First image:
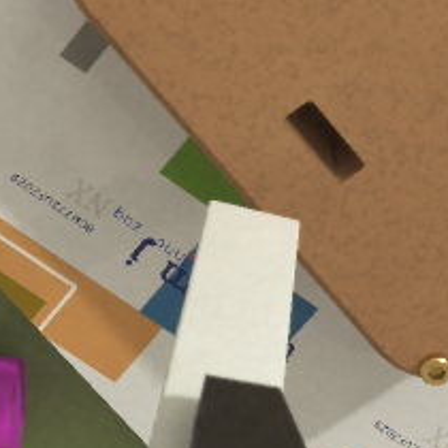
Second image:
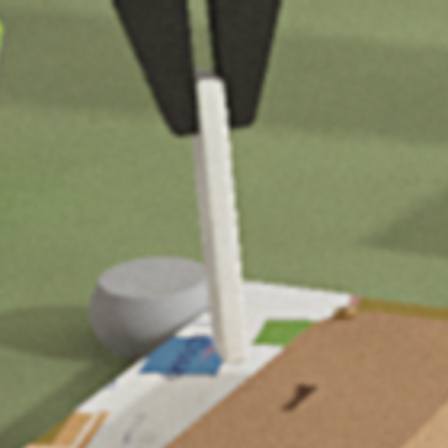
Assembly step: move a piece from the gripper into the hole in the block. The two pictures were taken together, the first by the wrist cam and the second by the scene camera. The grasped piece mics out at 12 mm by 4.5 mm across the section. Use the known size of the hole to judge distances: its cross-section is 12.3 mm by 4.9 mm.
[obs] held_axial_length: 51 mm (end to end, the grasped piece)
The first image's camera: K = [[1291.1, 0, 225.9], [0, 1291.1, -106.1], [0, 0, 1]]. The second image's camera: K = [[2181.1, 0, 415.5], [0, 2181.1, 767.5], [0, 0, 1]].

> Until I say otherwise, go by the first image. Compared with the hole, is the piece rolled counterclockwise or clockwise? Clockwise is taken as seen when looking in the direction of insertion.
Counterclockwise

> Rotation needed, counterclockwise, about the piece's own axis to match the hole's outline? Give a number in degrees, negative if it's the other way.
-40.1

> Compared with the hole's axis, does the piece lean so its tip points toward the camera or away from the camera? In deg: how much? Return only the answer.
1.9° away

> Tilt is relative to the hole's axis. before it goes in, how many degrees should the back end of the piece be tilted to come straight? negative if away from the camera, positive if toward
-1.9°

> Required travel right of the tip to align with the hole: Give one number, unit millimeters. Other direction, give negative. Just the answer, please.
10

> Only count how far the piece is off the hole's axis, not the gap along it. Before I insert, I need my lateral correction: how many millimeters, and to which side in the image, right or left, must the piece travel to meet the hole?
10 mm, right

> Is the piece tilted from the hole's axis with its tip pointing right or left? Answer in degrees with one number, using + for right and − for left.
5.0

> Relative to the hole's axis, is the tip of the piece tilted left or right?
Right

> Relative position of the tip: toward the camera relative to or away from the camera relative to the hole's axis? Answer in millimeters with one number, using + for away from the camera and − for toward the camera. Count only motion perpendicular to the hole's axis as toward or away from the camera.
7

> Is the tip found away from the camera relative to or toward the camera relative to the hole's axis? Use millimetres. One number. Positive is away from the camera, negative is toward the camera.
7
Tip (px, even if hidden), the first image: (251, 223)
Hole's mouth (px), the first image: (324, 143)
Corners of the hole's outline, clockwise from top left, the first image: (281, 119), (310, 99), (366, 166), (337, 186)
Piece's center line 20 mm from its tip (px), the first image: (236, 310)
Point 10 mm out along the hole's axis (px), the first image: (328, 179)
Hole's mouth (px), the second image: (293, 397)
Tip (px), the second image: (230, 354)
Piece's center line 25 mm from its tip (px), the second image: (217, 221)
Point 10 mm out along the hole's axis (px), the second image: (289, 347)
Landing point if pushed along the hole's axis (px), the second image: (233, 389)
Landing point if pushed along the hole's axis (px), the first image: (251, 196)

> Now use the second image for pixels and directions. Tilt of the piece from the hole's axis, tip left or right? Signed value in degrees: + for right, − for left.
0.5
